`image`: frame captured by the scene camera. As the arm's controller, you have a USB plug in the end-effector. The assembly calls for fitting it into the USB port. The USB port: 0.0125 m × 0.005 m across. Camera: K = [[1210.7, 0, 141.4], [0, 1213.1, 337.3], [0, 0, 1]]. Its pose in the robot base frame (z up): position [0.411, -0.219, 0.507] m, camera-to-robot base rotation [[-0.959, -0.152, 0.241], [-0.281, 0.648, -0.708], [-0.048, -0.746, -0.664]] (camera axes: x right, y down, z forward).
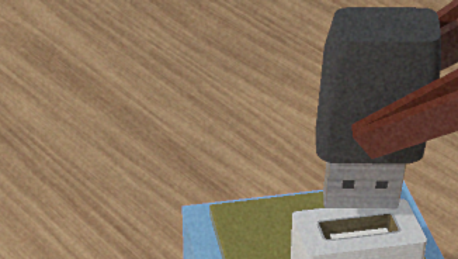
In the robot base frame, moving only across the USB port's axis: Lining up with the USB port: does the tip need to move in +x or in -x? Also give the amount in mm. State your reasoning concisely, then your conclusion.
Move right ≈ 0.1 mm, along [-0.99, -0.10, 0.00]
Move away from the camera ≈ 0.0 mm, along [0.10, -0.99, 0.00]
x: 0.1 × -0.99 + 0.0 × 0.1 = -0.1 mm
Final answer: -x, 0.1 mm
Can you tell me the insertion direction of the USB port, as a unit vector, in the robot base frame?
[0.00, 0.00, -1.00]
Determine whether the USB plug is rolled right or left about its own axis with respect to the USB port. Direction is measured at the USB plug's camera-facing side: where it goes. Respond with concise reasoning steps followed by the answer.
Across its tip, its midline runs from x=323, y=199 to x=397, y=199
Matched to the USB port, that would run from x=324, y=204 to x=396, y=194
So it's rolled about 11° left
Final answer: left
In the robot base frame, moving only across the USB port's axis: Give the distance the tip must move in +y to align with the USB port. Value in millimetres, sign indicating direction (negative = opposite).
0.0
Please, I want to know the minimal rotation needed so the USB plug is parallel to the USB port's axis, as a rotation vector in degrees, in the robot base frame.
[10, 4, 0]
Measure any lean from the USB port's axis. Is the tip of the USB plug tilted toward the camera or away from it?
away
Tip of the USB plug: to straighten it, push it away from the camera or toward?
Toward
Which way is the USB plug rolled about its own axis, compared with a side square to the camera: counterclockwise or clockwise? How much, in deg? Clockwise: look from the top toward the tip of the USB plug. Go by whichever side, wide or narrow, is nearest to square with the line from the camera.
counterclockwise, 10°
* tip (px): x=360, y=199
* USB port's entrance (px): x=358, y=226
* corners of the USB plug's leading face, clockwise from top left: x=322, y=189, x=396, y=190, x=398, y=209, x=324, y=209
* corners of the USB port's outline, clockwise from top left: x=318, y=222, x=390, y=213, x=399, y=231, x=325, y=240
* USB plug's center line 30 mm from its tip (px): x=382, y=53
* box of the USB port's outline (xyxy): [318, 213, 399, 240]
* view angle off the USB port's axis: 54°
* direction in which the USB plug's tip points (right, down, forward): [0.04, 0.61, 0.79]
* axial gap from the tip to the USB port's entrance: 5.5 mm
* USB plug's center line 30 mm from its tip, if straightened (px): x=374, y=32
